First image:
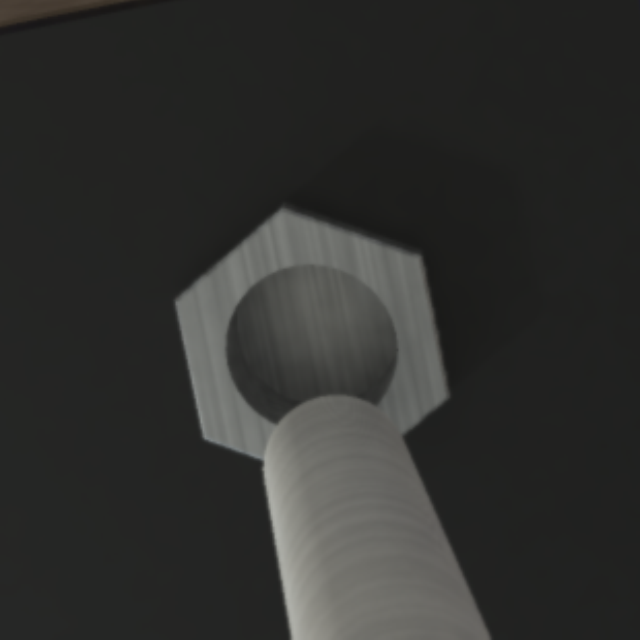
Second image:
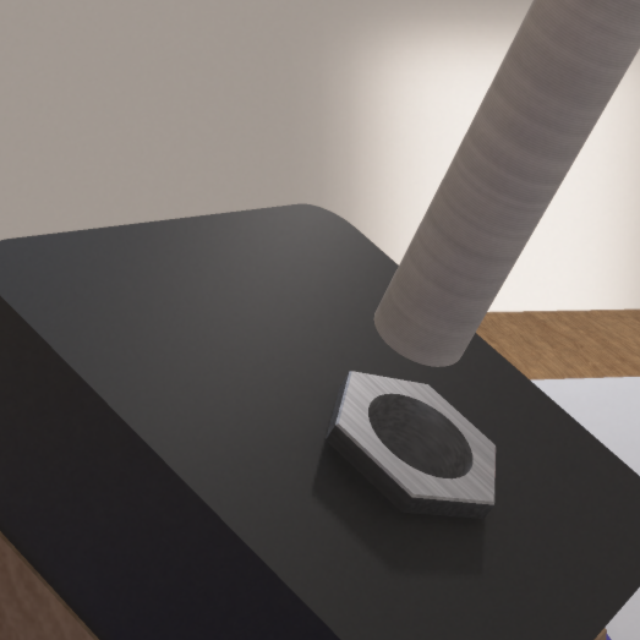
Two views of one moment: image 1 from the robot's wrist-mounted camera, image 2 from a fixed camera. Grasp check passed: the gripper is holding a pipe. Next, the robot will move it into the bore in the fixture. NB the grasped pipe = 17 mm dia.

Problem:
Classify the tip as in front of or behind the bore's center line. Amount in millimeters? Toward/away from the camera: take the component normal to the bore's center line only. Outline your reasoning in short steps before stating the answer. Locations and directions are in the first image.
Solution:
The first image: tip at (335, 465), bore at (311, 349)
The second image: tip at (419, 332), bore at (421, 434)
Let g be the gap along the axis, d the offset away from the first image's camera, and s the offset to the right in the first image
s ≈ 6.0 mm
In the first image it looks 12.2 mm out along the axis: 0.26 g + 0.96 d - 0.05 s = 12.2
In the second image it looks 14.4 mm out along the axis: 0.86 g + 0.32 d - 0.39 s = 14.4
Solving: g = 16.3 mm, d = 8.6 mm
=> 8.6 mm behind

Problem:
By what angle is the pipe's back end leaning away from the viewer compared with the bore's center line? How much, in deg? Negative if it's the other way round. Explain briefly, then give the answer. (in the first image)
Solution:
Tip at (335, 465)
30 mm back along its center line: (363, 556)
If it were straight, that would be at (318, 558)
The difference has a component of 11.2 px toward the viewer
At about 9.44 px/mm, that's 11.2 / 9.44 = 1.2 mm
Its back end leans asin(1.2 / 30) = 2° that way, so its tip points away from the viewer
=> -2

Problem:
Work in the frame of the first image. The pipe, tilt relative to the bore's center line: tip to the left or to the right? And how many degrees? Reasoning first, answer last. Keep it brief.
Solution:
Tip at (335, 465)
30 mm back along its center line: (363, 556)
If it were straight, that would be at (318, 558)
The difference has a component of 42.7 px to the right
At about 9.9 px/mm, that's 42.7 / 9.9 = 4.3 mm
Its back end leans asin(4.3 / 30) = 8° that way, so its tip points to the left
=> 8 deg left

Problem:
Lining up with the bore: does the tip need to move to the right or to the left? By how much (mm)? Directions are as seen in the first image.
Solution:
6.0 mm left
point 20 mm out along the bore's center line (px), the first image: (299, 392)
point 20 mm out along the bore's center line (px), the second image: (478, 352)
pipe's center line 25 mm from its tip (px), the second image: (479, 221)
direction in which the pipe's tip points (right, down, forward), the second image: [-0.43, 0.73, 0.53]
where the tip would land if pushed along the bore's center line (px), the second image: (375, 400)
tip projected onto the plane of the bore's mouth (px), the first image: (343, 425)

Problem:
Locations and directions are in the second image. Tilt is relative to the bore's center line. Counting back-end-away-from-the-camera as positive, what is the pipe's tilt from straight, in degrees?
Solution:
-8 degrees

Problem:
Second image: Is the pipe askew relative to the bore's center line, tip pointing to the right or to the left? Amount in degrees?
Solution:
4 deg right

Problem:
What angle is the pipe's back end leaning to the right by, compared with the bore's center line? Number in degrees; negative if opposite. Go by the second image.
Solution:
-4
